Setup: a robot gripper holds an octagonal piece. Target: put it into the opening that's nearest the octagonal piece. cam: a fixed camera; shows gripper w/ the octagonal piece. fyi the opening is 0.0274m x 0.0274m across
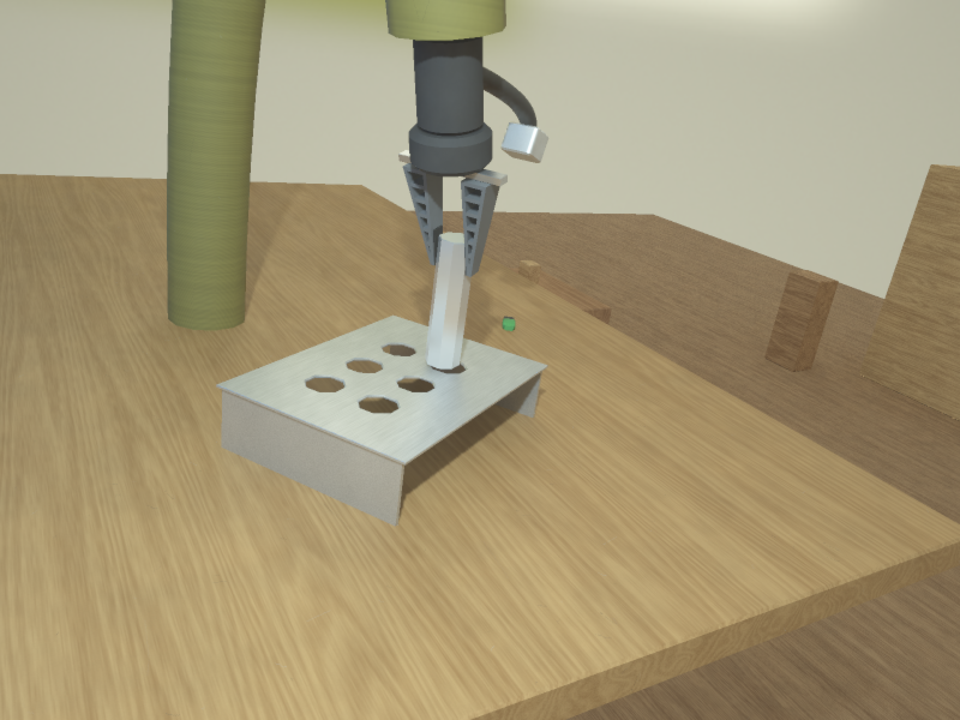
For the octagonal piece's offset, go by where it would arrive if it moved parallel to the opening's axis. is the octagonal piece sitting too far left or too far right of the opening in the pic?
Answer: too far left

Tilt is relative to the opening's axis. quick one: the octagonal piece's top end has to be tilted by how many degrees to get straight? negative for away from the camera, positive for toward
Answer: -4°

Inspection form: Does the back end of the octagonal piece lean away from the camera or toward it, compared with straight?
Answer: The back end leans 4° toward the camera.
